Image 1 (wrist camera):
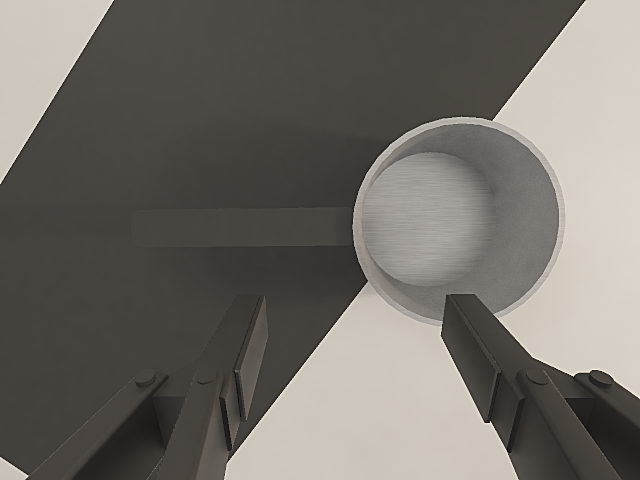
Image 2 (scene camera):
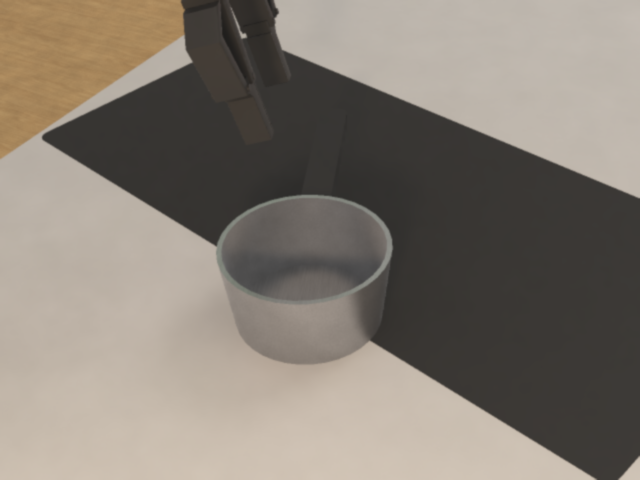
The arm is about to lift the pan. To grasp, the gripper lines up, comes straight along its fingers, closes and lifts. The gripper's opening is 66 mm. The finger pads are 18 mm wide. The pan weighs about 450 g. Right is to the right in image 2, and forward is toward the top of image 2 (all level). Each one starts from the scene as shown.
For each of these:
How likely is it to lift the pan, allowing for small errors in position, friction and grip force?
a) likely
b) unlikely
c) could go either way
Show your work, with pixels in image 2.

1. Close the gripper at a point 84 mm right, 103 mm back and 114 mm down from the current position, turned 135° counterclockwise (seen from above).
Open fingertips: [363, 352] and [437, 308]
Their height above the table: 14 mm
Way in: clear.
Between the pads: nothing. They close 5 mm to the side of it.
Answer: b

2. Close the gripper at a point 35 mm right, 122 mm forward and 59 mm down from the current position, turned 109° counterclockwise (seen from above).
Open fingertips: [284, 99] and [362, 87]
Their height above the table: 70 mm
Way in: clear.
Between the pads: nothing. They close 12 mm short of it.
Answer: b
